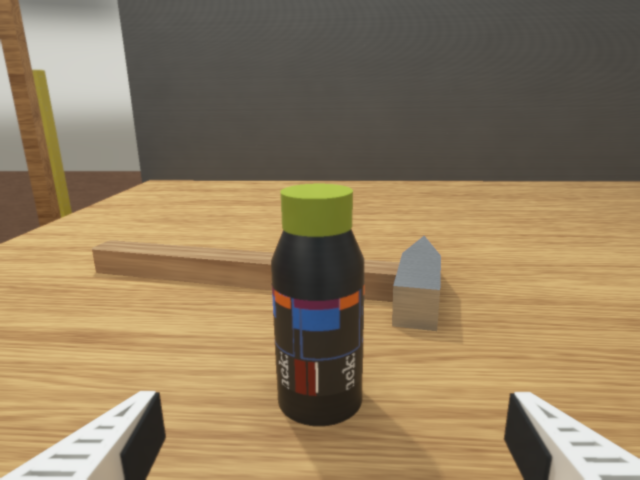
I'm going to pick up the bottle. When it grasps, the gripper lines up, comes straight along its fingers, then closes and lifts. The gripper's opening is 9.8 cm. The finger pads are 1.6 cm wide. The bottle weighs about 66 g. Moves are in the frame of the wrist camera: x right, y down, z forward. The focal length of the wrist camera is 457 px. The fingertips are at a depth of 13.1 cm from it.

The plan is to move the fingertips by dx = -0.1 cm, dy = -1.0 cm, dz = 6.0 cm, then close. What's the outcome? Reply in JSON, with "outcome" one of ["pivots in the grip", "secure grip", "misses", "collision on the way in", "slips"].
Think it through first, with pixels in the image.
Open fingertips: [209, 337] and [443, 336]
Their height above the table: 3.4 cm
Way in: clear.
The fingers overlap it by 1.4 cm from their tips.
Width at the pads: 3.6 cm
Once gripped, the pads press on it about 15° from head-on.
Weight: about 66 g
Center of mass: [318, 311]
The pads can hold that.
Answer: {"outcome": "secure grip"}

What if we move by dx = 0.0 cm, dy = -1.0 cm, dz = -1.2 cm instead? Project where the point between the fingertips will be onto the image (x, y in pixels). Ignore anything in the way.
[334, 393]

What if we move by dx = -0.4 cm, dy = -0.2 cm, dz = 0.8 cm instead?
[319, 398]
